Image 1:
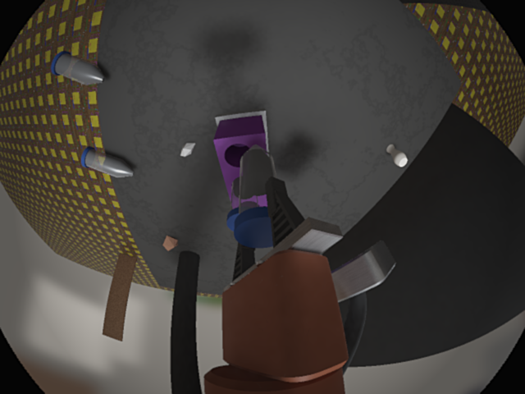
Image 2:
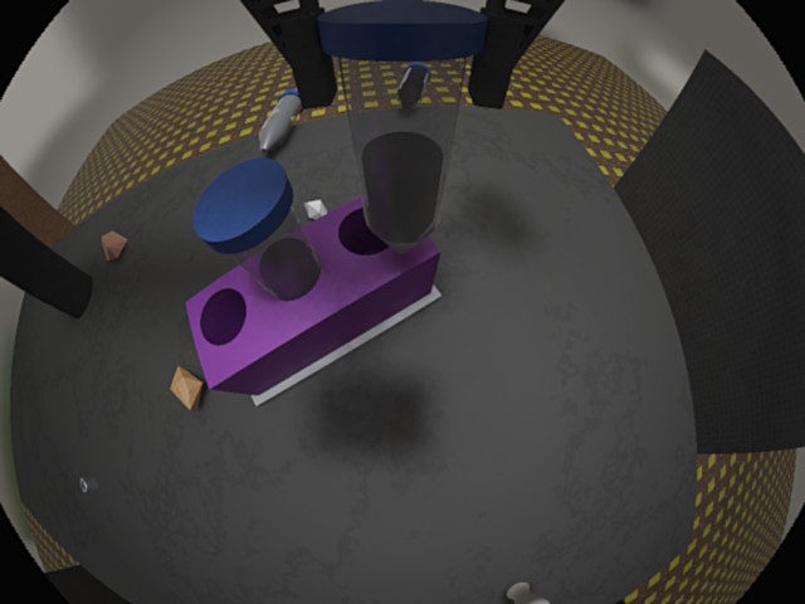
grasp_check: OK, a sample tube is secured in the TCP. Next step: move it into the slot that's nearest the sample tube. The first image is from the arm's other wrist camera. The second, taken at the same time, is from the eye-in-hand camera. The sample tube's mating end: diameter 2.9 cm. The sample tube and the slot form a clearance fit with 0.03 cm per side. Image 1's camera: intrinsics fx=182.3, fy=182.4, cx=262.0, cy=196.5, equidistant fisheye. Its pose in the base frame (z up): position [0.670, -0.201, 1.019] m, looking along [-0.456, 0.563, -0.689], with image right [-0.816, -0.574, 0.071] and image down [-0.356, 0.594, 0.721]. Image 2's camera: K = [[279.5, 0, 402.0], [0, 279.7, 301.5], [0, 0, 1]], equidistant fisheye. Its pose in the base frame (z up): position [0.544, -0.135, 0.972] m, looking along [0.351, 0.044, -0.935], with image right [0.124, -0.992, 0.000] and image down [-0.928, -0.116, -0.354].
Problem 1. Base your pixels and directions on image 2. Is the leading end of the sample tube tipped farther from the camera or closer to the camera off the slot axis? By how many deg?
0°
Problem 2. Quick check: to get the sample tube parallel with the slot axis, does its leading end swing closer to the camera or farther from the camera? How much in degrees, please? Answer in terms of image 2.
0°
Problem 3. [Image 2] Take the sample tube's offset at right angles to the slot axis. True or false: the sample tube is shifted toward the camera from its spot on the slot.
True
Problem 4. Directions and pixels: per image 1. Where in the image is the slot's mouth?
[238, 155]
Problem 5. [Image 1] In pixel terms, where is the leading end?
[255, 147]
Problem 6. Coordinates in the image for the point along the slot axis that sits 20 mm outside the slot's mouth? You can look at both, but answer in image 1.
[237, 167]
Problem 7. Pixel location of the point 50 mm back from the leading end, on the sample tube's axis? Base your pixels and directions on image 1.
[258, 180]
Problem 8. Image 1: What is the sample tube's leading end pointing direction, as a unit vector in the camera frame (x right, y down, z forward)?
[-0.07, -0.72, 0.69]
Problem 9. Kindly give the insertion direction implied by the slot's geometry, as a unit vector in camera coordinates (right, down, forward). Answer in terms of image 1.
[-0.07, -0.72, 0.69]
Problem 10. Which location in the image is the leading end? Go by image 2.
[402, 247]
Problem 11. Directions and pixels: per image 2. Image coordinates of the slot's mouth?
[367, 229]
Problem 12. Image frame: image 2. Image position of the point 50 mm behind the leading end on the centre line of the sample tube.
[402, 164]
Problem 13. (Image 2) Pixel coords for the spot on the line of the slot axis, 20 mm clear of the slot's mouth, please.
[362, 202]
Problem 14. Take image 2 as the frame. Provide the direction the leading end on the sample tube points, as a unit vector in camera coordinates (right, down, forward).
[0.00, 0.35, 0.94]
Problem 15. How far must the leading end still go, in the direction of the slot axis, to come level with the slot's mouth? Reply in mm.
1.3 mm
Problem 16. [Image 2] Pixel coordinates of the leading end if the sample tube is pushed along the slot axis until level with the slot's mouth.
[402, 248]
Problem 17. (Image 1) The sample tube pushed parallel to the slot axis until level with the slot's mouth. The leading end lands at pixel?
[255, 147]
